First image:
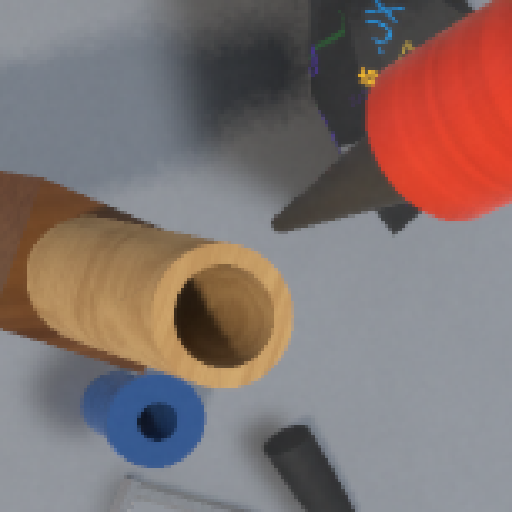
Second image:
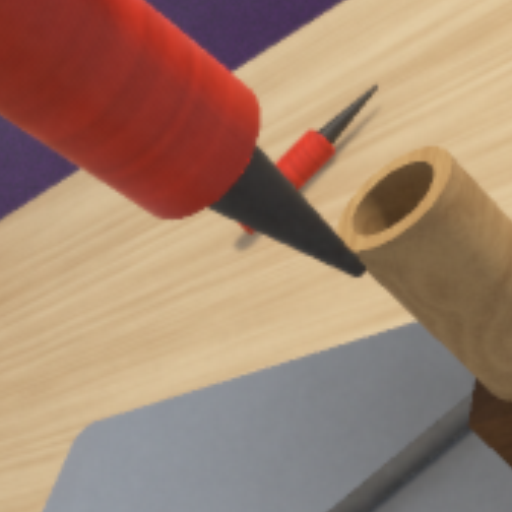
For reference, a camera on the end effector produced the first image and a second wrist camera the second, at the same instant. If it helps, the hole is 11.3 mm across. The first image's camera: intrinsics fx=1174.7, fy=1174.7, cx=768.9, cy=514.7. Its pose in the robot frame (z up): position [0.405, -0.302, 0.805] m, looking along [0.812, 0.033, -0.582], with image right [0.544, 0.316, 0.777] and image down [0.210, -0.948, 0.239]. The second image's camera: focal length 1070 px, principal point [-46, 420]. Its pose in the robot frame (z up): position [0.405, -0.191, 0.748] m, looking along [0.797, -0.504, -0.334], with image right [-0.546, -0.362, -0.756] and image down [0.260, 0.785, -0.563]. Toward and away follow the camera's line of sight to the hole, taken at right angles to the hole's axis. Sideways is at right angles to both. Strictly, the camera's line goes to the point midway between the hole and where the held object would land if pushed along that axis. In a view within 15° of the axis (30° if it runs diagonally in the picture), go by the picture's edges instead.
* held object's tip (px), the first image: [279, 224]
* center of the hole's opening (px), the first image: [225, 317]
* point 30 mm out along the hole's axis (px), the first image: [387, 361]
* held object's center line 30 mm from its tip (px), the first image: [436, 142]
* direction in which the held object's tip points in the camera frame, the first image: [-0.76, 0.10, 0.64]
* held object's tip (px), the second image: [359, 270]
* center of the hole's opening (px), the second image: [391, 198]
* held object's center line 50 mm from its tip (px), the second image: [61, 50]
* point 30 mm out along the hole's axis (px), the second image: [225, 28]
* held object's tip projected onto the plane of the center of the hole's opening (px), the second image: [361, 273]
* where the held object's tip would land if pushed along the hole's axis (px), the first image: [277, 224]
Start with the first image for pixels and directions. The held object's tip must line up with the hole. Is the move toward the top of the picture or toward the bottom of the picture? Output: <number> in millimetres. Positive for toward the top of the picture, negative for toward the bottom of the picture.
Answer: -11.1
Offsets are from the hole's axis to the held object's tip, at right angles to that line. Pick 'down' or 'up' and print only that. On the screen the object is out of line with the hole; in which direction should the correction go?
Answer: down
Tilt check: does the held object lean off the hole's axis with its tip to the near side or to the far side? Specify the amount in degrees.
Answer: far side, 4°
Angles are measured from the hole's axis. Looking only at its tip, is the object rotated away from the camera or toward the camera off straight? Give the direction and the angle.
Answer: Away from the camera, 4°
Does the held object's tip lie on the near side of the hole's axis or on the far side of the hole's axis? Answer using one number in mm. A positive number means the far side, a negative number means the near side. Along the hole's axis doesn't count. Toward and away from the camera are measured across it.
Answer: 3.9
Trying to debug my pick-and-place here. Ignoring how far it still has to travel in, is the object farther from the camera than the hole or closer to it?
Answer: Farther
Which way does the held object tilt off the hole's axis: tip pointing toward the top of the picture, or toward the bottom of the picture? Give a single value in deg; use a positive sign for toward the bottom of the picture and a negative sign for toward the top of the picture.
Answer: 19
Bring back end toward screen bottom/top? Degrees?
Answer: Toward screen bottom, 19°
